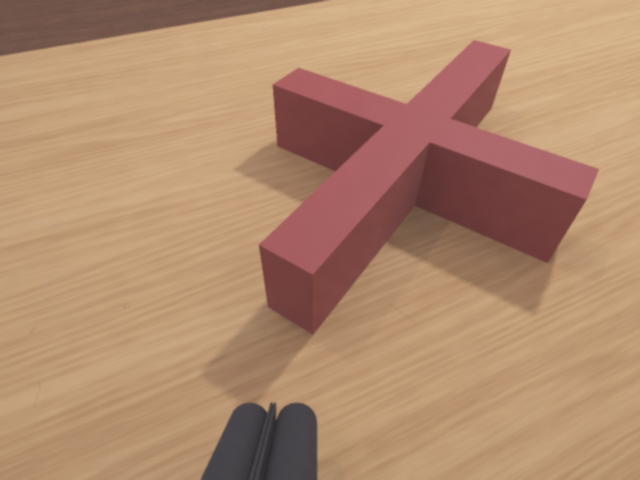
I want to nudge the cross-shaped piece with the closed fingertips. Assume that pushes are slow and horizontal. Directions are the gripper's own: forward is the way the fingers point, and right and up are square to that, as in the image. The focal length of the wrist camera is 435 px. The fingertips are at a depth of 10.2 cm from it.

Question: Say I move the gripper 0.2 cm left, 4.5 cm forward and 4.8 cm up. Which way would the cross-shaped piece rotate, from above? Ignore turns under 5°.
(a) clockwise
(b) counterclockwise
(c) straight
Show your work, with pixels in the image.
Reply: The push goes from (273, 445) to (279, 237).
In the image, it goes mostly up.
The center of mass is at (410, 155). Projected to the push's height, it's at (409, 161).
The push's line passes left of the center of mass.
Pushing up, left of the center of mass, turns it clockwise.
Answer: a
